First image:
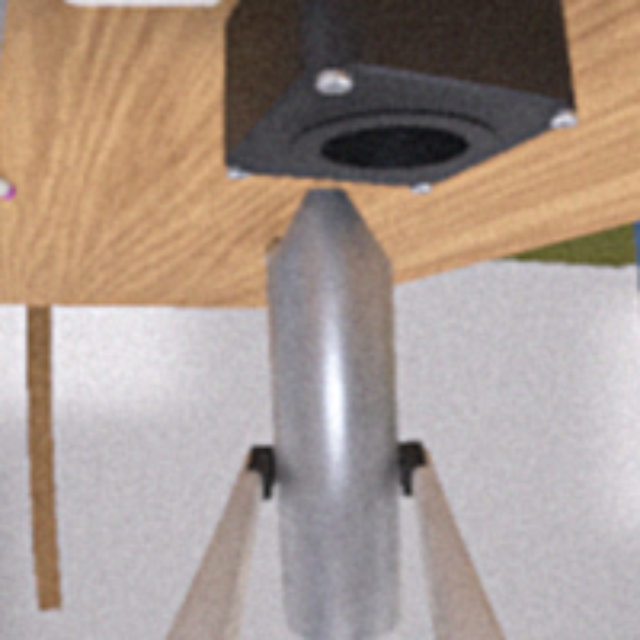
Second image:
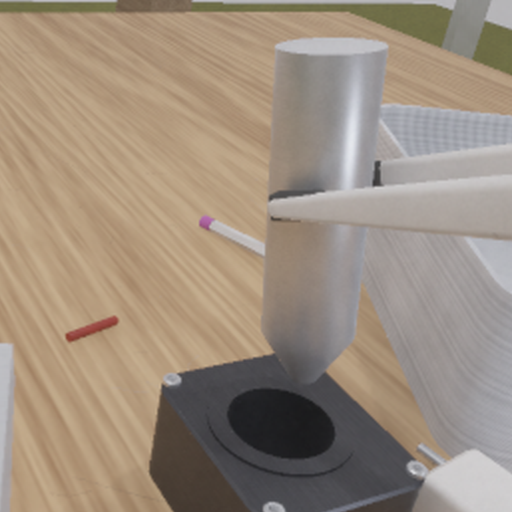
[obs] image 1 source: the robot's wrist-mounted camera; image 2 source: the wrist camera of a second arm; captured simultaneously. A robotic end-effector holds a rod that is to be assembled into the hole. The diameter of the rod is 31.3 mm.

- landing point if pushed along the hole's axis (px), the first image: (324, 155)
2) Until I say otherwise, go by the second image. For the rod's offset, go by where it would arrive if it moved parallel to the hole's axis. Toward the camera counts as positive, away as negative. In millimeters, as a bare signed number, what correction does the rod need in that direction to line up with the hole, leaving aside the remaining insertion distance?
17.1
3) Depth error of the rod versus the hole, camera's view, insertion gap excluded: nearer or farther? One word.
farther
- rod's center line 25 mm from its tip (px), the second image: (308, 314)
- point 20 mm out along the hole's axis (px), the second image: (293, 375)
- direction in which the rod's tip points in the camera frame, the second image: [0.04, 0.89, 0.46]
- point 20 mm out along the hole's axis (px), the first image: (398, 229)
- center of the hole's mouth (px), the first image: (394, 149)
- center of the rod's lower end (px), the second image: (303, 377)
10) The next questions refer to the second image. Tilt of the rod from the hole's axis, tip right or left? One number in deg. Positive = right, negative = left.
+9
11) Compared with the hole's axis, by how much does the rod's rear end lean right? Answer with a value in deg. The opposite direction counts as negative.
-9
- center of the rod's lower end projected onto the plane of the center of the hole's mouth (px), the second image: (298, 396)
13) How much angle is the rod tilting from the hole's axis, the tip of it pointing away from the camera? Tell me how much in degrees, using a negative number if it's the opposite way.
-3
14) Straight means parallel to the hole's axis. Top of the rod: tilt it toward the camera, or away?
Toward
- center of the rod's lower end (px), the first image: (325, 188)
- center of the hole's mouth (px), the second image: (280, 421)
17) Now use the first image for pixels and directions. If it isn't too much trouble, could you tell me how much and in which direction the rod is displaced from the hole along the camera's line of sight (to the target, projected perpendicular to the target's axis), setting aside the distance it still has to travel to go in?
3.1 mm away from the camera
